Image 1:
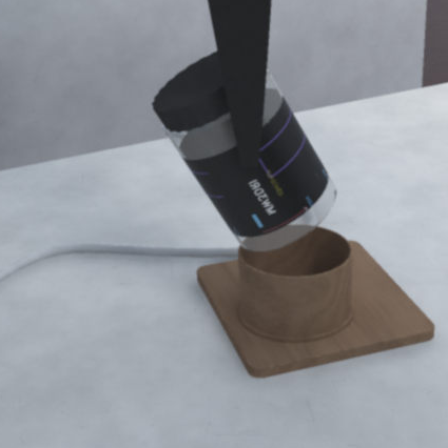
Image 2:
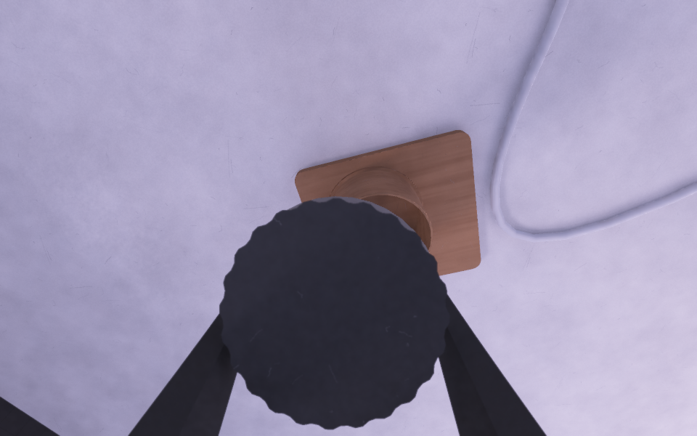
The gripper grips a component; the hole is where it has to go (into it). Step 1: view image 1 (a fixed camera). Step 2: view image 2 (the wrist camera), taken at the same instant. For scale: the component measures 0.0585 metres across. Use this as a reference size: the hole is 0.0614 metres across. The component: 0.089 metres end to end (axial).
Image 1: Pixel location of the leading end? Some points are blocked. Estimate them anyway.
(288, 216)
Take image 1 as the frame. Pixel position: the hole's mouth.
(295, 249)
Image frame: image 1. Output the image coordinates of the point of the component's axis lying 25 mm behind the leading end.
(265, 179)
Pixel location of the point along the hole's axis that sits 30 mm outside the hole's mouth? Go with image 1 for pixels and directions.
(295, 200)
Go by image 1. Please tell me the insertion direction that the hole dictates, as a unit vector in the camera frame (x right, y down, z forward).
[-0.02, 0.91, 0.42]
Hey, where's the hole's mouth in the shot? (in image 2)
(379, 241)
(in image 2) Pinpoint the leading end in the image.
(347, 264)
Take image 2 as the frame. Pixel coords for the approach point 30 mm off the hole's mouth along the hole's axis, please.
(385, 272)
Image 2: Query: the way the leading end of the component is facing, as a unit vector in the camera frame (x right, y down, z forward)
[0.03, 0.01, 1.00]
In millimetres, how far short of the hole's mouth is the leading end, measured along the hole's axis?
30.6 mm
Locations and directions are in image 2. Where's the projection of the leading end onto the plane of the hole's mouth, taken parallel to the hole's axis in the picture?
(346, 234)
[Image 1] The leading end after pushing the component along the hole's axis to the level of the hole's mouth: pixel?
(288, 267)
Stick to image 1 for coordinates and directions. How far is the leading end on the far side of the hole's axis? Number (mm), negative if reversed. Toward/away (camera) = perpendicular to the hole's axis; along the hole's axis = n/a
-20.4
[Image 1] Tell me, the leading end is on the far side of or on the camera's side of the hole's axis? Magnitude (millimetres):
20.4 mm to the camera's side
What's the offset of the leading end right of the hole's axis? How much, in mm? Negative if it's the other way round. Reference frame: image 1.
-3.6
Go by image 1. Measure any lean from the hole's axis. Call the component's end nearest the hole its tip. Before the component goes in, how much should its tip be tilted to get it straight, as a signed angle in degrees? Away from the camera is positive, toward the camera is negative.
-6°
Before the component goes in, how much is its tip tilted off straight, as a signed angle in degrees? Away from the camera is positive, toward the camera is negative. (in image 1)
+6°
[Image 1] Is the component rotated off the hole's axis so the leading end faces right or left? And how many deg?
28° right
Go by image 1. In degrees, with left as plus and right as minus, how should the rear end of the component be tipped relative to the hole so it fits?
-28°
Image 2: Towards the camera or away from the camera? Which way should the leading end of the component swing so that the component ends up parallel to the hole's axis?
Towards
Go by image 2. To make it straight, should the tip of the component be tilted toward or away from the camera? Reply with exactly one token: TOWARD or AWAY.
TOWARD
